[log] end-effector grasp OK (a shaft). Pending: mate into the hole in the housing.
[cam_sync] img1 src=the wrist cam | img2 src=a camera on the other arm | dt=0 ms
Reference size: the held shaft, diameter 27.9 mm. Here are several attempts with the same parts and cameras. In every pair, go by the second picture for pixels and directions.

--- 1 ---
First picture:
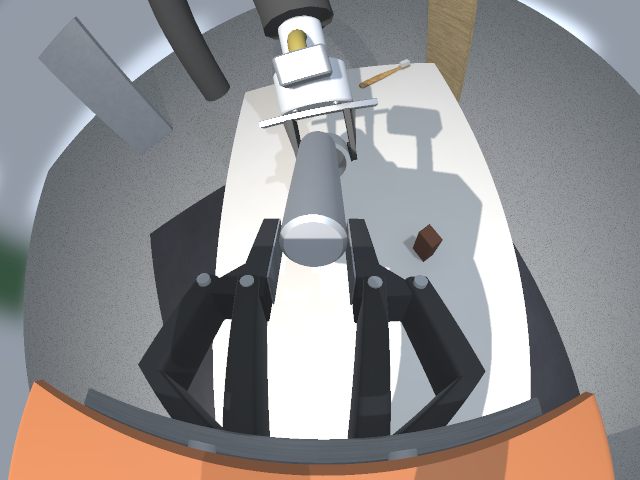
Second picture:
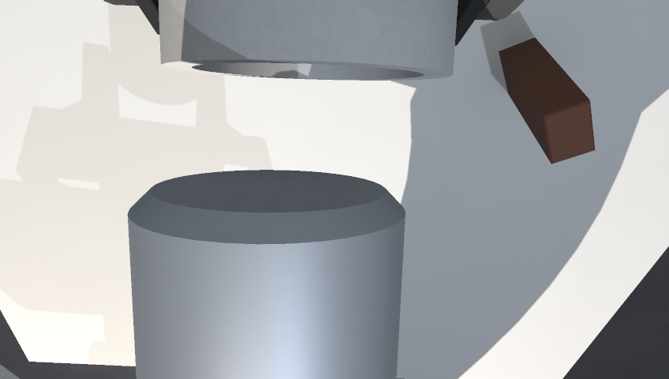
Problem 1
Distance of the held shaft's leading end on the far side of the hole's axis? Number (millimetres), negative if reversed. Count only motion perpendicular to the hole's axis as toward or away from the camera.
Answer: -21

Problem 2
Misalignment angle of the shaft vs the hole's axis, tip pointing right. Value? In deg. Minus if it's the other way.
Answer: 0.0

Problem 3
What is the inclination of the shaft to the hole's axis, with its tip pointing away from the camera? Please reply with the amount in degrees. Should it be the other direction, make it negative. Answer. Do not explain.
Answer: 0.0

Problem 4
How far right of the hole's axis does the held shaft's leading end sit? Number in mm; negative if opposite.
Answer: -4

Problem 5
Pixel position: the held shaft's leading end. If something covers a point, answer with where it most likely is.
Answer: [272, 186]

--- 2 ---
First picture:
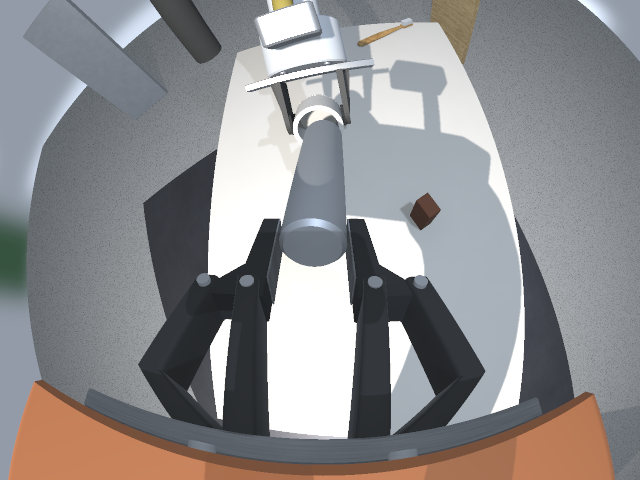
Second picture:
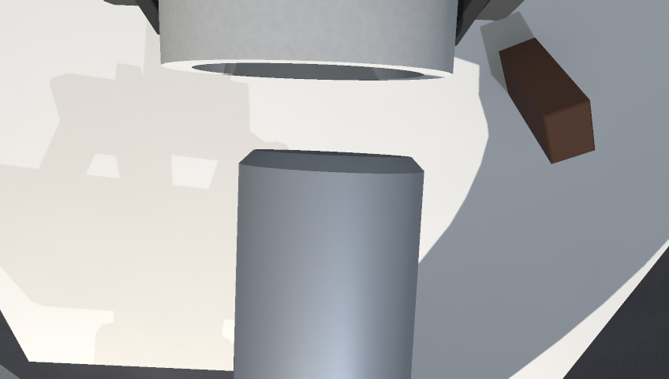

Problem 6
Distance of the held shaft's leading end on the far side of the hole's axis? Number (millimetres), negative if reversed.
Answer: +2

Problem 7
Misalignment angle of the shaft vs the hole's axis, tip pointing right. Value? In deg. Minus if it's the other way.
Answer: +1.3

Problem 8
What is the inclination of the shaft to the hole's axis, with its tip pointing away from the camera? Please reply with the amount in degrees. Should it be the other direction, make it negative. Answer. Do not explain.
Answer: +4.7

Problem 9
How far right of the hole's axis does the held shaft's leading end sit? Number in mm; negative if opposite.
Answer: +4

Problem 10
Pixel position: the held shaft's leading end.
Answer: [332, 153]

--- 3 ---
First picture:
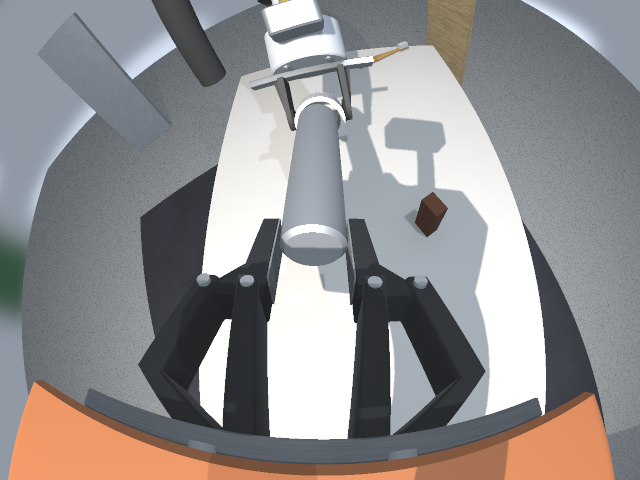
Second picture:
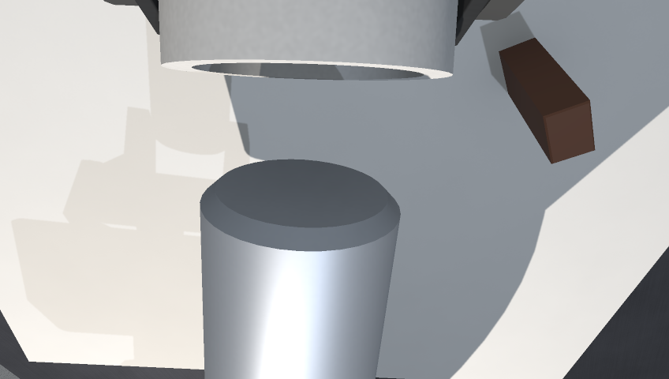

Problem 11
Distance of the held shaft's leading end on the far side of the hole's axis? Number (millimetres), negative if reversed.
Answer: -5

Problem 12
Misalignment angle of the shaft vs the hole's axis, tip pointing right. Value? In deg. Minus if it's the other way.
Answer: +2.6

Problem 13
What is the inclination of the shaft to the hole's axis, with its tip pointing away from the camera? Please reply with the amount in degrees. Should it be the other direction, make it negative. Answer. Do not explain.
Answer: -12.4

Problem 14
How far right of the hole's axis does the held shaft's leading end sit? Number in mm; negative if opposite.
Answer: -1

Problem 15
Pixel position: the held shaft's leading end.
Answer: [303, 187]

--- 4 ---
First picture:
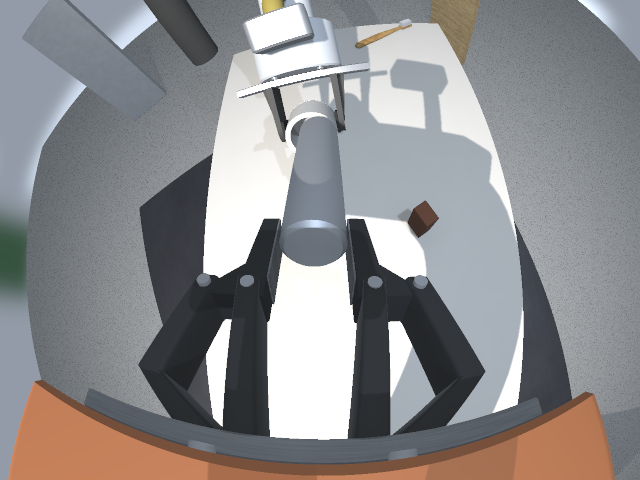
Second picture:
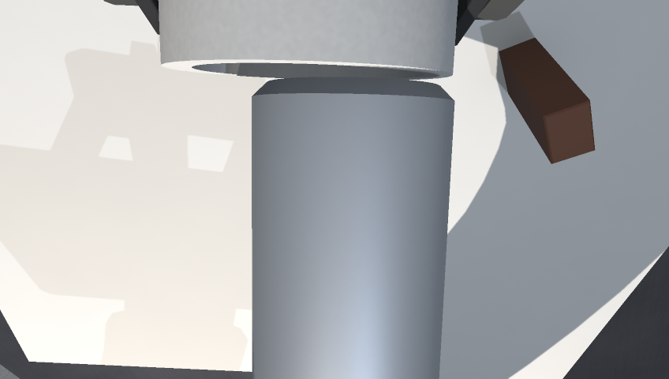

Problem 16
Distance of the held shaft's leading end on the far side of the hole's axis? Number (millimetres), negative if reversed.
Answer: -3

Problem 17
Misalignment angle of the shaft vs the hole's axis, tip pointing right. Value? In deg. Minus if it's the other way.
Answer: -0.2

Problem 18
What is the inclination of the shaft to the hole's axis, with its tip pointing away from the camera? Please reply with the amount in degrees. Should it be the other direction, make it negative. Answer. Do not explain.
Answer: +2.5

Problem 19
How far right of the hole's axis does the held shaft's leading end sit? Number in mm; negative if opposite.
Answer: +6

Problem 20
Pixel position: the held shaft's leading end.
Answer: [353, 85]

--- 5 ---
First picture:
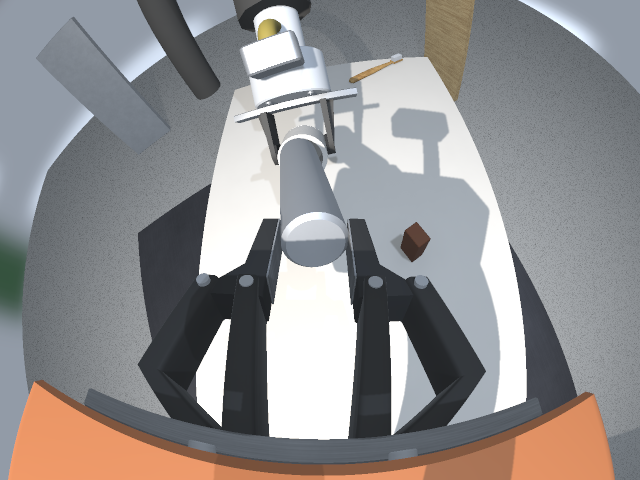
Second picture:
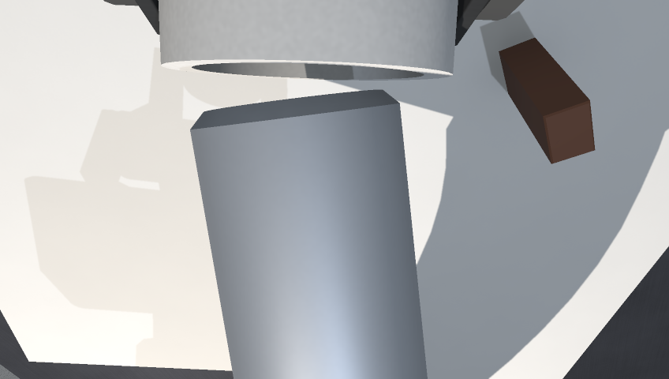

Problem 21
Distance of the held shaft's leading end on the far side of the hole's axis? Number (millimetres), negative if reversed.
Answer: -5

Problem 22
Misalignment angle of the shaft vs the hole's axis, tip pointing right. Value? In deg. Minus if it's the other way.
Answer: -8.6

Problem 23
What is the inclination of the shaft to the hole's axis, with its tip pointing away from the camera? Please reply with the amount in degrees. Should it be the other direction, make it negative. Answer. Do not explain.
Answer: +1.4

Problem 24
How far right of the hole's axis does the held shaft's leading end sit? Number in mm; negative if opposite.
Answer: -2

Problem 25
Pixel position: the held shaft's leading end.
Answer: [294, 101]

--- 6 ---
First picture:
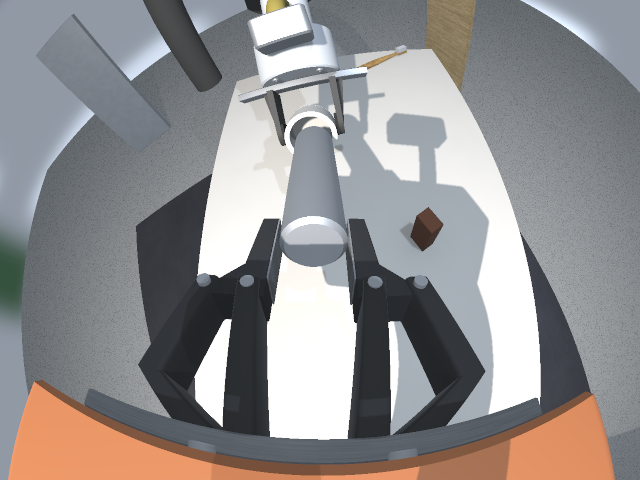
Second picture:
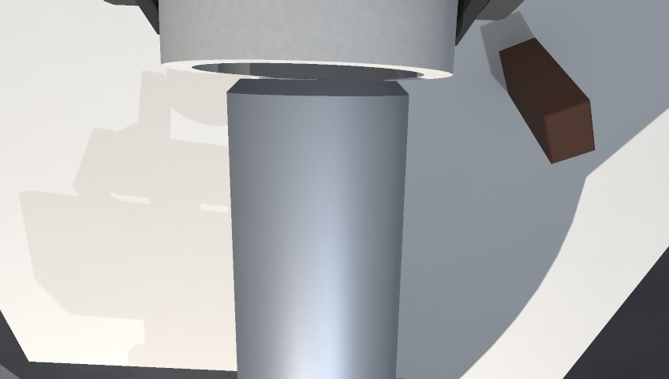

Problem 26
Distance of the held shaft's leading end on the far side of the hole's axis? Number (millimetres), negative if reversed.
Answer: +5

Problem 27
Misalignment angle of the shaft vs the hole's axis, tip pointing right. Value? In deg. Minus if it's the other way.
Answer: -0.9

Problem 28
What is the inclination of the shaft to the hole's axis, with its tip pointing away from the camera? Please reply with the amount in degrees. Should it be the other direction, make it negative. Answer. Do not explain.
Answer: -2.6

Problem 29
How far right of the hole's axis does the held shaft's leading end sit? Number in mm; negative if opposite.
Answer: +1

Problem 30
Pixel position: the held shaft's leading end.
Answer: [318, 79]
